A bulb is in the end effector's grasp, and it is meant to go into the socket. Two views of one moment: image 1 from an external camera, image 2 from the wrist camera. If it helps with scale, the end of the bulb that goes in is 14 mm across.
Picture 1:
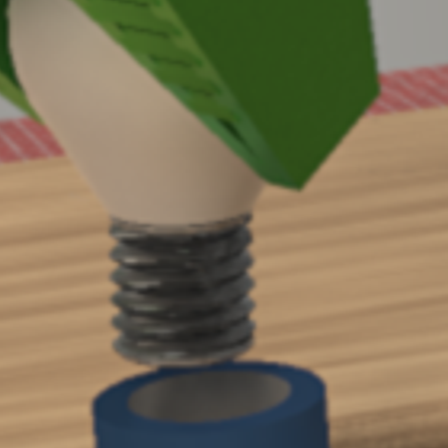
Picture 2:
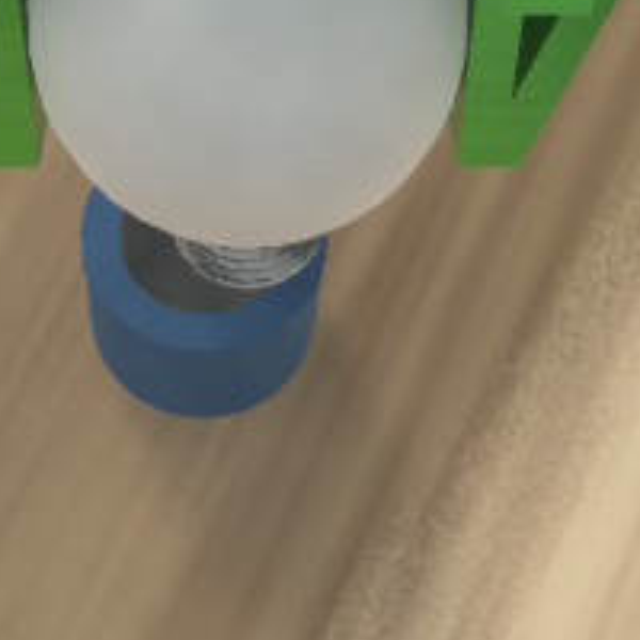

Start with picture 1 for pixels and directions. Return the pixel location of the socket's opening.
[209, 395]
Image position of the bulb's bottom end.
[184, 347]
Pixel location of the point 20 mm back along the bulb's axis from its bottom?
[178, 144]
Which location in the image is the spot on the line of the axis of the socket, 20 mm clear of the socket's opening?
[194, 191]
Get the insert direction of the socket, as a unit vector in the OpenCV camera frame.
[0.05, 0.98, 0.20]
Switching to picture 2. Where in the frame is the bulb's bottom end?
[247, 220]
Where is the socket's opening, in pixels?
[204, 235]
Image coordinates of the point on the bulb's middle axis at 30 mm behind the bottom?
[247, 40]
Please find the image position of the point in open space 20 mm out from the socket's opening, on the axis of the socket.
[207, 123]
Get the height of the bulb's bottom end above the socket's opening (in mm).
4 mm
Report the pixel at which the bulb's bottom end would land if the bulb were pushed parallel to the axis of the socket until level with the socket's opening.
[246, 239]
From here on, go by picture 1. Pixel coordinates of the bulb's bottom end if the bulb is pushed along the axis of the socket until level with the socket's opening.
[187, 387]
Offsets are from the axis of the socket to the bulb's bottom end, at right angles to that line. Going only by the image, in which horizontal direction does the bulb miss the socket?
Leftward
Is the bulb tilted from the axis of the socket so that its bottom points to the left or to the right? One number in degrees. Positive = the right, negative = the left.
-2
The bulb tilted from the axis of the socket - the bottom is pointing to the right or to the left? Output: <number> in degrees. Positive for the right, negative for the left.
-2
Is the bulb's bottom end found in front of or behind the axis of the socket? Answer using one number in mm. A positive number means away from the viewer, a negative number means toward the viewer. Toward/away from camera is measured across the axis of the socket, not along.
3
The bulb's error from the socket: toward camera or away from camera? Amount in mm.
Away from camera, 3 mm.
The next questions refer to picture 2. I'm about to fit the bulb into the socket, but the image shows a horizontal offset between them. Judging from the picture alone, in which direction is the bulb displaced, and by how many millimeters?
Right, 4 mm.
